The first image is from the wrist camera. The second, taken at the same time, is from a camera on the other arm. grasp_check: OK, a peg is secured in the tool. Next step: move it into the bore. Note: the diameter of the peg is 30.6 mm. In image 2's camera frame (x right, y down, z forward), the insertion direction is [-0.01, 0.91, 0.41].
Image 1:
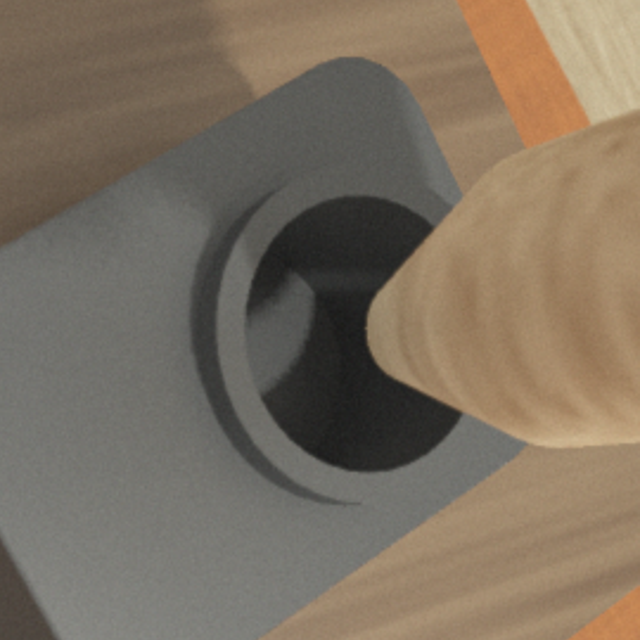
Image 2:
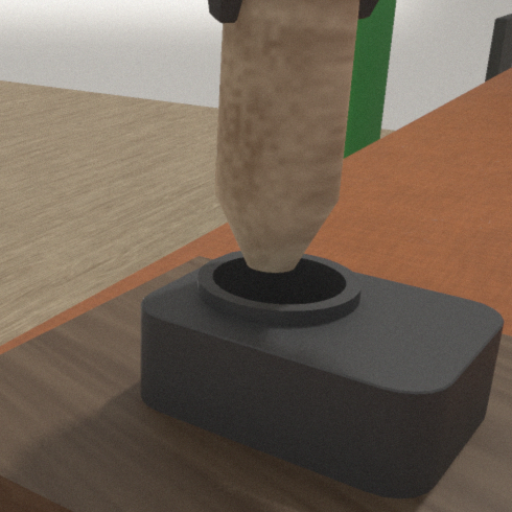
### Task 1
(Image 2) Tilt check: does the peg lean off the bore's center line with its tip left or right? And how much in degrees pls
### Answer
0°
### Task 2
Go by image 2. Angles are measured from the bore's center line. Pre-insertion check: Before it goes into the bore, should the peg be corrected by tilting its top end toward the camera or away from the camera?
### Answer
Its top end should be tilted 2° toward the camera.
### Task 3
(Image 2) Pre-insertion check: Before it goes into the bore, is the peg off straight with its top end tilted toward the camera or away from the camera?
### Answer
Its top end is tilted 2° away from the camera.
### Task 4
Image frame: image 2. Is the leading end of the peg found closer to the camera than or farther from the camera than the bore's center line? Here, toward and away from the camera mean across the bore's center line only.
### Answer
farther
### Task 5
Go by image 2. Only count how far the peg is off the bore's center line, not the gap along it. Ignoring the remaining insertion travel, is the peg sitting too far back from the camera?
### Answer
Yes.
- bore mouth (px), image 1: [366, 334]
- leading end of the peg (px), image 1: [408, 329]
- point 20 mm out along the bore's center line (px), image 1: [518, 294]
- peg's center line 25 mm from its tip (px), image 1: [628, 282]
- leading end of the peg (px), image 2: [270, 264]
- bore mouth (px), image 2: [278, 278]
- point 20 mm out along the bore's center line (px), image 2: [284, 201]
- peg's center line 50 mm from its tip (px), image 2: [286, 61]
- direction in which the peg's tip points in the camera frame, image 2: [-0.02, 0.93, 0.37]
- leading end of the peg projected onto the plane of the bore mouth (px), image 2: [270, 272]
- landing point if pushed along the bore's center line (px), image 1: [393, 333]
